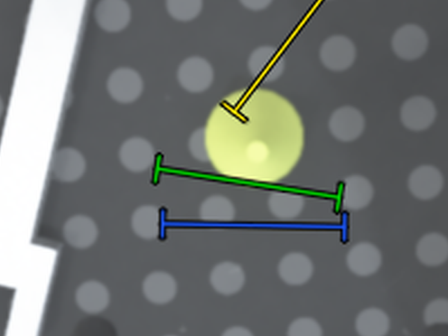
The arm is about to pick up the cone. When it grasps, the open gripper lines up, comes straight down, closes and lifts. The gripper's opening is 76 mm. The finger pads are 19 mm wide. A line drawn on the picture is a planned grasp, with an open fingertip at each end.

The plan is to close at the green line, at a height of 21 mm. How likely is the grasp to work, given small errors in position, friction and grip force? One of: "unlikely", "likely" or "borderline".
unlikely
